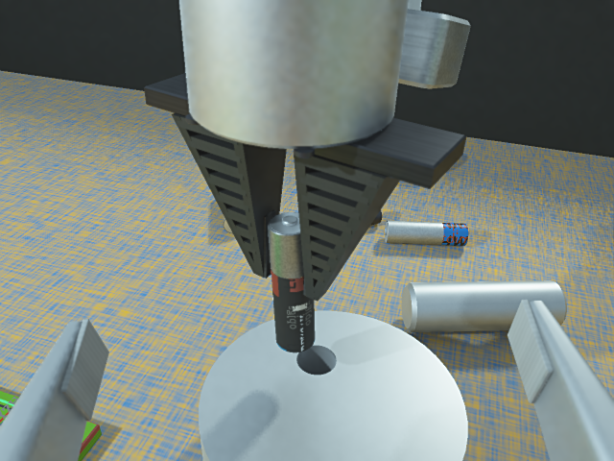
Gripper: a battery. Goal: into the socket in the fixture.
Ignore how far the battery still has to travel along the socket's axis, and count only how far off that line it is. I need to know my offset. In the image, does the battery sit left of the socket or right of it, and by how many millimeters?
Left of it, 8.2 mm
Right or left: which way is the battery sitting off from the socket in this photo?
left
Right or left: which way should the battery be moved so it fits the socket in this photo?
right
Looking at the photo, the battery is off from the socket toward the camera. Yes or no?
Yes
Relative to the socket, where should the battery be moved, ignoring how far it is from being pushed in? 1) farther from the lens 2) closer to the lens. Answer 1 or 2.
1
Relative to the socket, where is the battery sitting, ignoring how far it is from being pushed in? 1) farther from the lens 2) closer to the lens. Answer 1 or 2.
2
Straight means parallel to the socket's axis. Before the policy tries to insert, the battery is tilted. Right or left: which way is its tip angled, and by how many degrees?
Right, 3.2 degrees
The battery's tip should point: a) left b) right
a
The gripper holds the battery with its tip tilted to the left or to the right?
The tip is tilted to the right.
